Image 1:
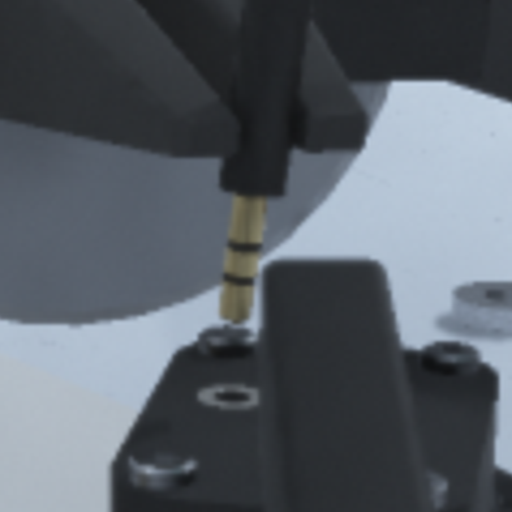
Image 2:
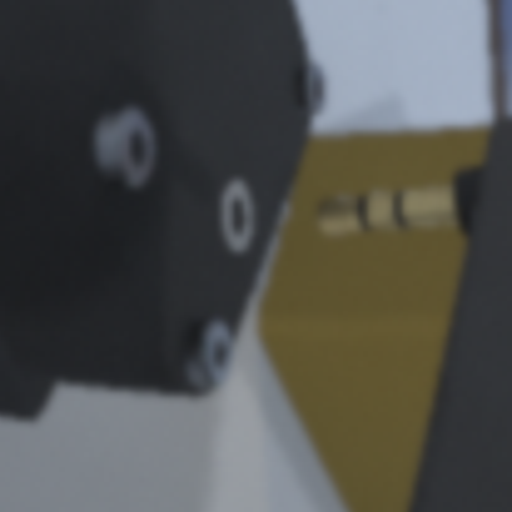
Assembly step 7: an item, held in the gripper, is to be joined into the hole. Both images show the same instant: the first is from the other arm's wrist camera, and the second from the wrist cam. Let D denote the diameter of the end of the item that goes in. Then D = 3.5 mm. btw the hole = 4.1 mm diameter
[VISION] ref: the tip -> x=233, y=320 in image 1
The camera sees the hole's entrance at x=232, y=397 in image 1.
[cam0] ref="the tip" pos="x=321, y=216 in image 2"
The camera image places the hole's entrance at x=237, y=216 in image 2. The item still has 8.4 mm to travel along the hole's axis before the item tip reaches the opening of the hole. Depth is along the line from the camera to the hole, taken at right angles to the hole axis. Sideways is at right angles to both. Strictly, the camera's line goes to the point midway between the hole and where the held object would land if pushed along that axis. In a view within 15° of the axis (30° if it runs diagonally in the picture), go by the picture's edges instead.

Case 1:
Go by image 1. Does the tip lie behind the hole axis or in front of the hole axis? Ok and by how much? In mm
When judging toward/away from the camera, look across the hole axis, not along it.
in front, 0.1 mm
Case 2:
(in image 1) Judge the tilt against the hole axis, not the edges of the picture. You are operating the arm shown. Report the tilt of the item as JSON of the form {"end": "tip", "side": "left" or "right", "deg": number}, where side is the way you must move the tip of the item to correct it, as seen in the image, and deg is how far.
{"end": "tip", "side": "right", "deg": 6}
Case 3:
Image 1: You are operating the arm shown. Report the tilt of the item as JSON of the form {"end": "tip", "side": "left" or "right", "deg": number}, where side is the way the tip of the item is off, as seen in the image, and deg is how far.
{"end": "tip", "side": "left", "deg": 6}
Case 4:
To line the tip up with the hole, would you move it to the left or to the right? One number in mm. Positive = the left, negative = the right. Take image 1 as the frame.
-0.1
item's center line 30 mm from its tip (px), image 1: x=272, y=37
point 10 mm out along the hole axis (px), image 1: x=235, y=305
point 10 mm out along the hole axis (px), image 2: x=337, y=215
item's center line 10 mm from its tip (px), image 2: x=422, y=207
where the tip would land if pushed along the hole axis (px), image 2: x=238, y=216
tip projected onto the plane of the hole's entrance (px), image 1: x=231, y=397
